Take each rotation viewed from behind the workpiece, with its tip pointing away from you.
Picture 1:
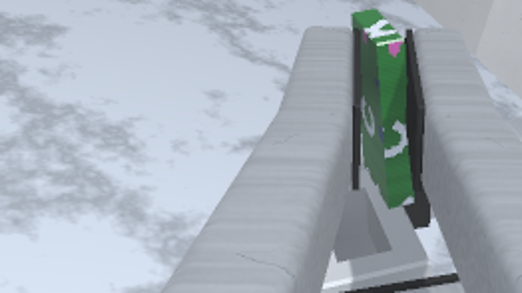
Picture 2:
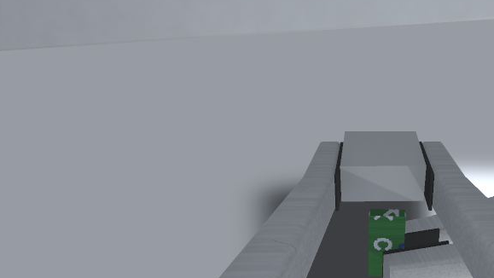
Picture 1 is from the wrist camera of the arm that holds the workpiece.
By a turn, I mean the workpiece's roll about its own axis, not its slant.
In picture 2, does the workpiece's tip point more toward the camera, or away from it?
Toward
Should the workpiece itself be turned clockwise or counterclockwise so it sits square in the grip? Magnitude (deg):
17° clockwise
